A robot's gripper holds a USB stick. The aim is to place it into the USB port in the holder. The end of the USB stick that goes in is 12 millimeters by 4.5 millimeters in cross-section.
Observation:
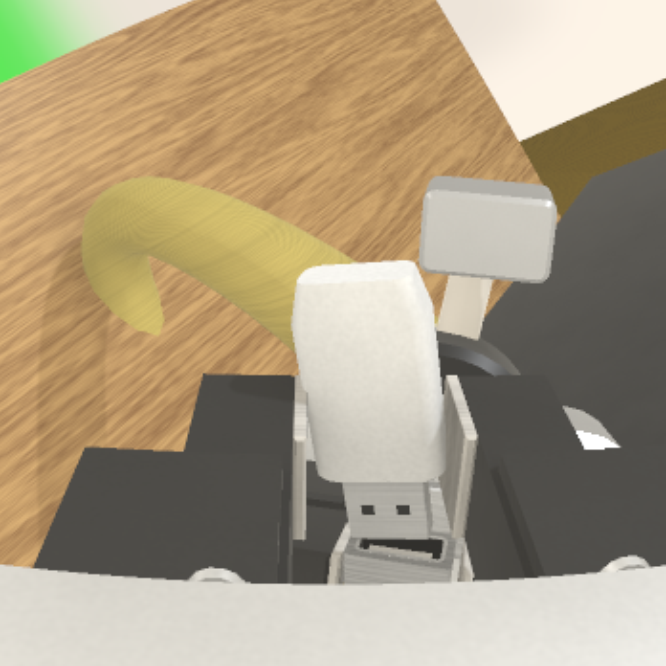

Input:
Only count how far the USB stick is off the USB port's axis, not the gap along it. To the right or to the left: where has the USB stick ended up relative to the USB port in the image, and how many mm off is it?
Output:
To the left, 1.6 mm

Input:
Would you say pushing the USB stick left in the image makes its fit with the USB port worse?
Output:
Yes

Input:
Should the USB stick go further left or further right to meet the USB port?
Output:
right

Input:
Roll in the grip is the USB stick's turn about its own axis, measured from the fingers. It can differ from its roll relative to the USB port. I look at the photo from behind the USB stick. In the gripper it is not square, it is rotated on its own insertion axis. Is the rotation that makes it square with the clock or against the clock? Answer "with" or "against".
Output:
against

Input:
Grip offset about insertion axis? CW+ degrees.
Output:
+15°

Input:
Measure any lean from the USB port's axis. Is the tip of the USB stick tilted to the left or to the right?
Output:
The tip is tilted to the right.

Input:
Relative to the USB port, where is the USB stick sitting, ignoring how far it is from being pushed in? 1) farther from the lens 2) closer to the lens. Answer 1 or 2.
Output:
1

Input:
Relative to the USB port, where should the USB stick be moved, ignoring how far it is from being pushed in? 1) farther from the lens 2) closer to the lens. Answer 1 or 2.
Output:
2

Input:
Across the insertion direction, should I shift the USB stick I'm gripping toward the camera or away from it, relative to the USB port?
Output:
I should shift it toward the camera.
